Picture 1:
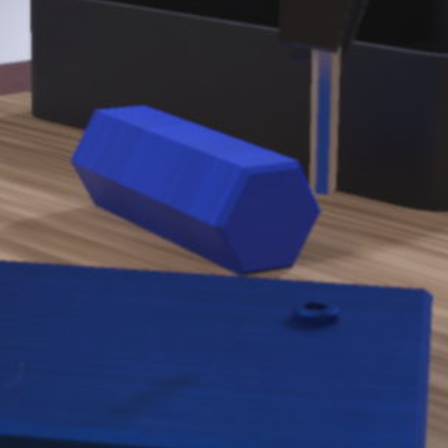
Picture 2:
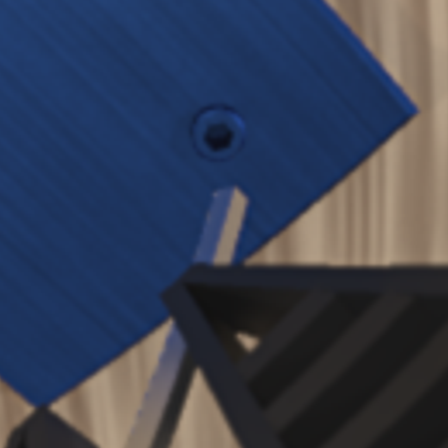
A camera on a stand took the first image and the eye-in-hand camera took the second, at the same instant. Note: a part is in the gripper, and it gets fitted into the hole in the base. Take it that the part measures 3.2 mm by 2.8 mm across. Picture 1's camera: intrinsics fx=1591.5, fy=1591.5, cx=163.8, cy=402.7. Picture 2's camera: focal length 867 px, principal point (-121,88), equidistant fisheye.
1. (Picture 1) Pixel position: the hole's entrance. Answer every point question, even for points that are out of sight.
(315,306)
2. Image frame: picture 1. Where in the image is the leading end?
(322,189)
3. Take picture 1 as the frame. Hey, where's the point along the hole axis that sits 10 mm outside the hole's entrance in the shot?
(319,229)
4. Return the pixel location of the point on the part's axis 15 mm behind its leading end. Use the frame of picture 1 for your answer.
(325,80)
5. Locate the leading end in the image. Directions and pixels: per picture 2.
(230,200)
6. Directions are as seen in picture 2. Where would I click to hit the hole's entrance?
(218,137)
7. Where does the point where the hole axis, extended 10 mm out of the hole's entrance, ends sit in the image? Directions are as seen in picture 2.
(225,176)
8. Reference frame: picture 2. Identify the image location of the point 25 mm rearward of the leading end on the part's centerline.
(156,422)
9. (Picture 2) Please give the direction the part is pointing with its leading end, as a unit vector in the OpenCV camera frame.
[0.48, -0.50, 0.72]
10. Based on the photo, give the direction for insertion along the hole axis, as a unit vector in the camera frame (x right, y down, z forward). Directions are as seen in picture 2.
[0.29, -0.31, 0.90]
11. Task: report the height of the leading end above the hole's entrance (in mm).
15 mm
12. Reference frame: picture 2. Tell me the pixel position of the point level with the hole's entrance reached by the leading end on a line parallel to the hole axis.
(219,137)
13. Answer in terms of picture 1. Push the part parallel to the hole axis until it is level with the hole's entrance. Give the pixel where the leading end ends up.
(316,306)
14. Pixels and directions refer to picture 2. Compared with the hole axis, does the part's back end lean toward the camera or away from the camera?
away
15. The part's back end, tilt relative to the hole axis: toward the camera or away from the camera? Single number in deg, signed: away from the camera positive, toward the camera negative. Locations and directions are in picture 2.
10
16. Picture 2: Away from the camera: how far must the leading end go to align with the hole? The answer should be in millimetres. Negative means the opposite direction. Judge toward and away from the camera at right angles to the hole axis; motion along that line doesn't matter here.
0
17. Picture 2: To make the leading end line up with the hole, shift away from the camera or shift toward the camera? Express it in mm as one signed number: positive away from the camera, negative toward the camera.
0
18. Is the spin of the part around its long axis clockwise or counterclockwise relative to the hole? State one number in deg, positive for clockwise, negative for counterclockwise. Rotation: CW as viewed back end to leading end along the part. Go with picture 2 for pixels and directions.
0
